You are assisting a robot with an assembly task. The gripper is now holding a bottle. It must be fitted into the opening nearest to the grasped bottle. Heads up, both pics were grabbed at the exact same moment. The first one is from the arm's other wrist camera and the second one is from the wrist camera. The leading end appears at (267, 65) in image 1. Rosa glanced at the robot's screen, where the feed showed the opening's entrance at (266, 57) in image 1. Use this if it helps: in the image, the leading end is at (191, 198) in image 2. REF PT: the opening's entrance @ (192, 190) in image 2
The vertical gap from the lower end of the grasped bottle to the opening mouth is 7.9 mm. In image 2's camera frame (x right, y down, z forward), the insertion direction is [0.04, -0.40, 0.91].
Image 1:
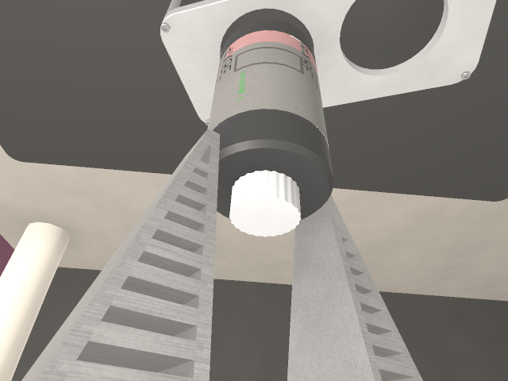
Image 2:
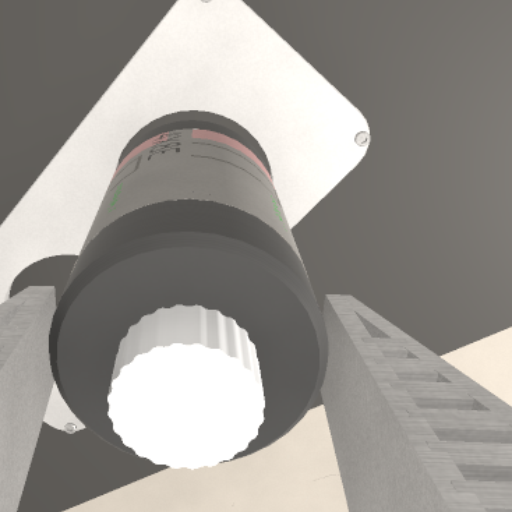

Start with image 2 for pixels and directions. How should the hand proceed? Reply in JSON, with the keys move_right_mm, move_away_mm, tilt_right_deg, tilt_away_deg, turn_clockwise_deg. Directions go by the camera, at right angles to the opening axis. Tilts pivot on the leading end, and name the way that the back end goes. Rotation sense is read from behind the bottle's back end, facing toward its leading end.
{"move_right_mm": 0.4, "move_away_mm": -0.2, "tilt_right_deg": 0, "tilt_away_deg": 0, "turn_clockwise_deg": 0}
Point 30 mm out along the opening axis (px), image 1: (266, 88)
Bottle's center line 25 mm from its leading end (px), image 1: (267, 92)
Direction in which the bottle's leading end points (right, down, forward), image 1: [0.03, -0.78, 0.62]
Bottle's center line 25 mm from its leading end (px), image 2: (190, 228)
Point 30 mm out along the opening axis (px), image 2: (191, 224)
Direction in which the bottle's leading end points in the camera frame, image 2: [0.04, -0.40, 0.92]
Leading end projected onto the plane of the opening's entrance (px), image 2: (191, 190)
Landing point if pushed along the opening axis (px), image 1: (267, 57)
